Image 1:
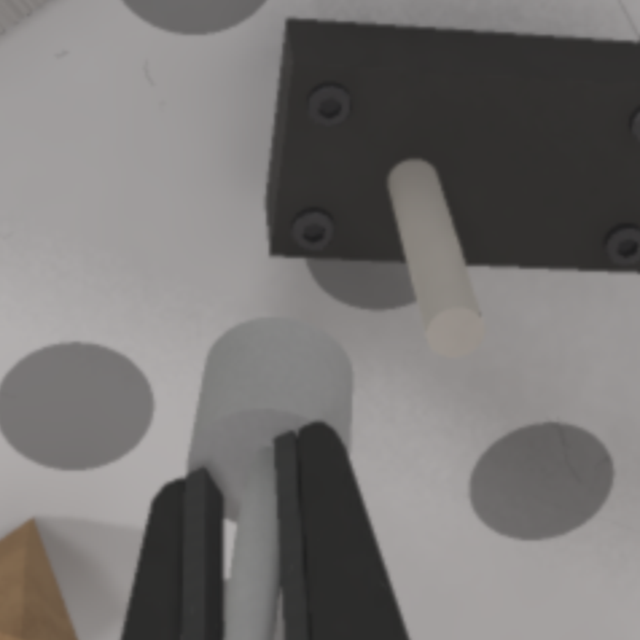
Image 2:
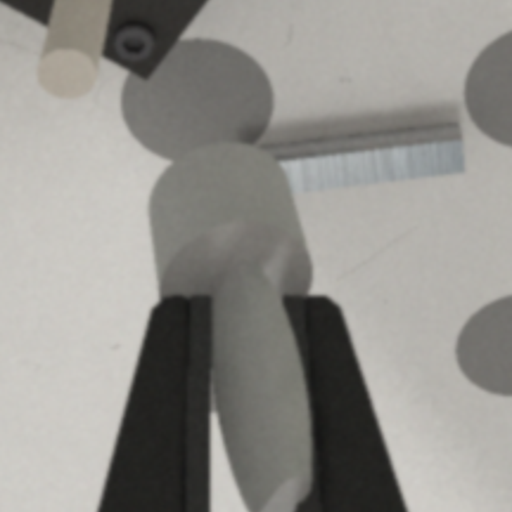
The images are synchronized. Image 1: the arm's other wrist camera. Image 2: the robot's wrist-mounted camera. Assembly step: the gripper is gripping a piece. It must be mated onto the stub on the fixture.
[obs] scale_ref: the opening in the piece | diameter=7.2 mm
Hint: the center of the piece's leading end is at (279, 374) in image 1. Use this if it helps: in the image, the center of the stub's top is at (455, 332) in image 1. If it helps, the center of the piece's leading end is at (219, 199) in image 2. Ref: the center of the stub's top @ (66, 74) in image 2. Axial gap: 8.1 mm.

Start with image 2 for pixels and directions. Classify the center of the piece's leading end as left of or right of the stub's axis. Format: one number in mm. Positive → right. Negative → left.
19.0
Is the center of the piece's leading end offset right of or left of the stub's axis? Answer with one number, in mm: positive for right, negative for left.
19.0
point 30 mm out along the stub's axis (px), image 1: (512, 531)
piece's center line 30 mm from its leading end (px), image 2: (264, 414)
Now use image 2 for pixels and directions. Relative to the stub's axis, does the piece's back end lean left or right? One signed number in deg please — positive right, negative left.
9
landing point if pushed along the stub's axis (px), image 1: (274, 327)
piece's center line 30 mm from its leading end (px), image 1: (250, 619)
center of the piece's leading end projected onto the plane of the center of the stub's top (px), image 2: (220, 153)
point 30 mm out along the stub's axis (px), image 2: (24, 261)
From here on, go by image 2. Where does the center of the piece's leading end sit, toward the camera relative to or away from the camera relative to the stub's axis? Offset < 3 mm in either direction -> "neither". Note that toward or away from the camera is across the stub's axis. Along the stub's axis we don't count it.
away
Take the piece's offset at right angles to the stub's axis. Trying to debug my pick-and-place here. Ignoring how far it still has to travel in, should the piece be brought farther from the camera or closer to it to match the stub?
Closer
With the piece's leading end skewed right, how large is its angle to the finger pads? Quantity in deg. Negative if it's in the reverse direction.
-8
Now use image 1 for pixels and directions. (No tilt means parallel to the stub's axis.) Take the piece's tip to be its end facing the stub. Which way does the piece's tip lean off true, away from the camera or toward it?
Toward
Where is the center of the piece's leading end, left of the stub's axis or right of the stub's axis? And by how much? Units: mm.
left, 20.4 mm
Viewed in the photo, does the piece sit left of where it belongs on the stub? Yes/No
Yes
